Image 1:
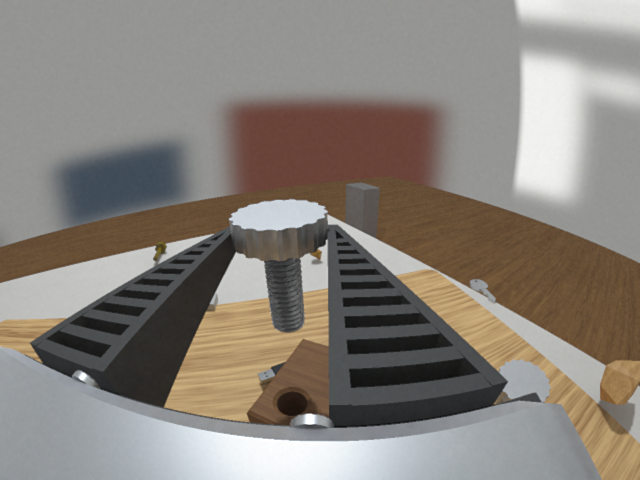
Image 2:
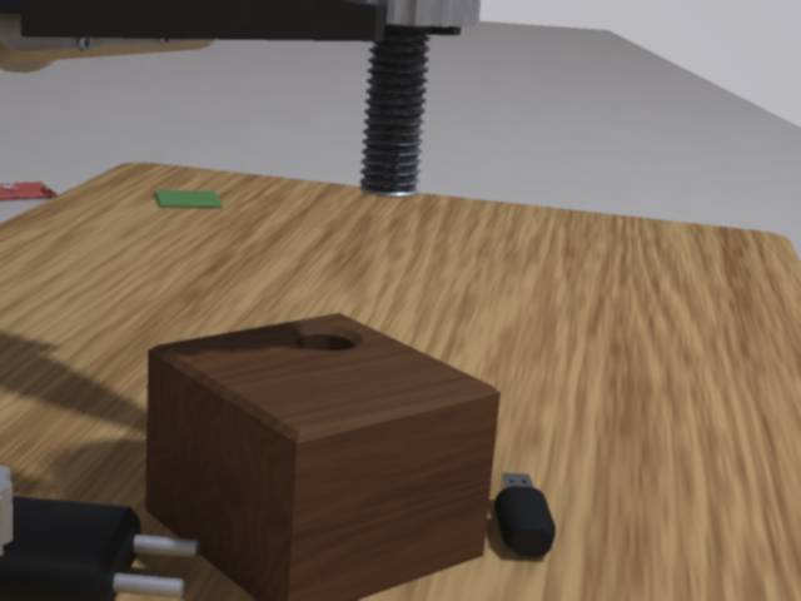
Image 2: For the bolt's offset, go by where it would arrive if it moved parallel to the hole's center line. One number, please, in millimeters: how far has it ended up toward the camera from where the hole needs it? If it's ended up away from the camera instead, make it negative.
+8 mm

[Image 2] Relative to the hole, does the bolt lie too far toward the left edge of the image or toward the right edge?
It lies too far toward the right edge.
